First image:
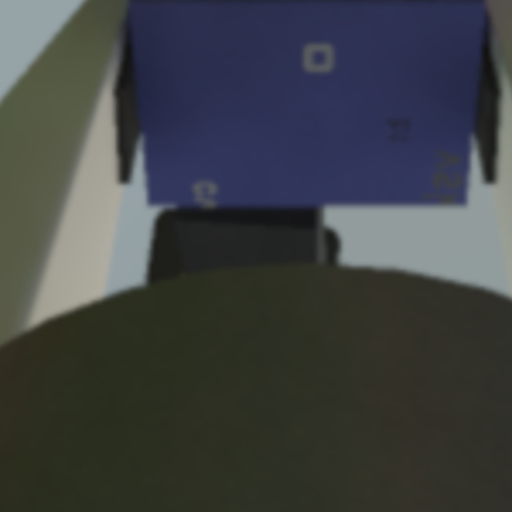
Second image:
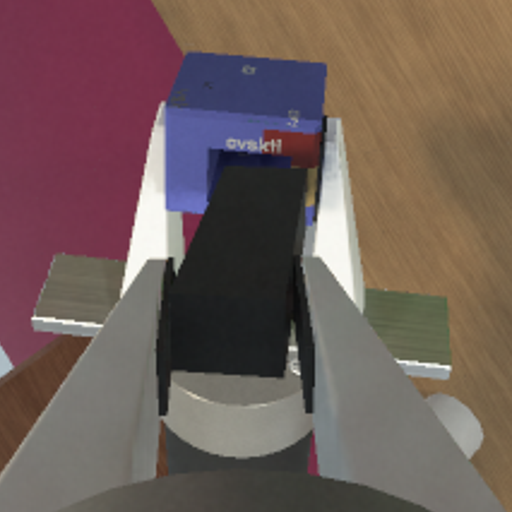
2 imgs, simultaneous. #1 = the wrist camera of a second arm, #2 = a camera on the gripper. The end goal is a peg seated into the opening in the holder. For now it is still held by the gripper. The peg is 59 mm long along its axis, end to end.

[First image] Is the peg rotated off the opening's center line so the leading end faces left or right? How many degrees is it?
Left, 1.5°

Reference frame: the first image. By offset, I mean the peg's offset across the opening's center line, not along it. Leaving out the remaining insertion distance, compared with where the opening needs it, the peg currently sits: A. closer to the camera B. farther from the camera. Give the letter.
B

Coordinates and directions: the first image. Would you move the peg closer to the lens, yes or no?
Yes

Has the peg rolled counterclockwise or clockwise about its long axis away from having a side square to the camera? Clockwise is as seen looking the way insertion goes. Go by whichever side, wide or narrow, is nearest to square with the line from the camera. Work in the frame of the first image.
Counterclockwise

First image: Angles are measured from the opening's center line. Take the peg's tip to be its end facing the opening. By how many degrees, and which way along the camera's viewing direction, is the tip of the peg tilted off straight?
13.4° toward the camera

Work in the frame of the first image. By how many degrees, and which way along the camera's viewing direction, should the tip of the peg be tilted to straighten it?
13.4° away from the camera

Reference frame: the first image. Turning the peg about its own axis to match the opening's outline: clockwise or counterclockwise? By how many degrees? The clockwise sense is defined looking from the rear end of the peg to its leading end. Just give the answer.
Clockwise, 4.2°
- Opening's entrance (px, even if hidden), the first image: (289,132)
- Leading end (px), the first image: (250,175)
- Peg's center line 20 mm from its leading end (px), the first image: (257,249)
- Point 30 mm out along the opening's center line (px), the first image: (291,300)
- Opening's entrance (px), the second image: (248,179)
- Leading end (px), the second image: (265,196)
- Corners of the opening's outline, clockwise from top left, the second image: (207,148), (291,156), (287,209), (206,201)
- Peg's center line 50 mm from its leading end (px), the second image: (234,307)
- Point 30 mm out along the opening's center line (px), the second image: (230,263)
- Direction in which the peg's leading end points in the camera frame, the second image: [0.14, -0.27, 0.95]
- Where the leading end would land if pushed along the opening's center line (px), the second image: (271,166)
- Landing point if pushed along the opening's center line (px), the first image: (248,106)
